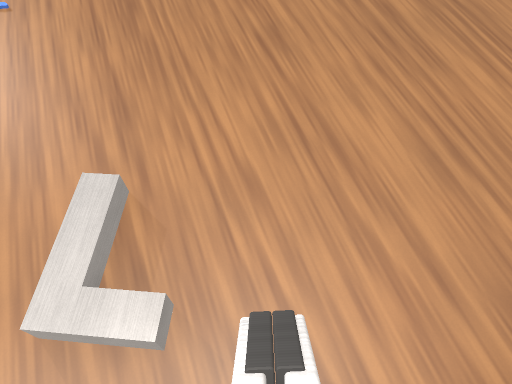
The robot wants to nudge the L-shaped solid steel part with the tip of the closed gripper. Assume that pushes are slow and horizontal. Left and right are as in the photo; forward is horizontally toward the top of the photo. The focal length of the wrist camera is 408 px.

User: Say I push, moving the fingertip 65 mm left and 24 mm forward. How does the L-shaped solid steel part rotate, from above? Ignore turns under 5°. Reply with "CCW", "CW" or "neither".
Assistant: neither

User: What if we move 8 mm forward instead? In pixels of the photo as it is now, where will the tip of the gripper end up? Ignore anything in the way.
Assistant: (272, 314)

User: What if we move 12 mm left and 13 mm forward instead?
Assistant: (241, 304)

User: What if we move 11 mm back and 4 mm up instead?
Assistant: (272, 365)

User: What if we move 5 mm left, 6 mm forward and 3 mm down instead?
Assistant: (260, 323)
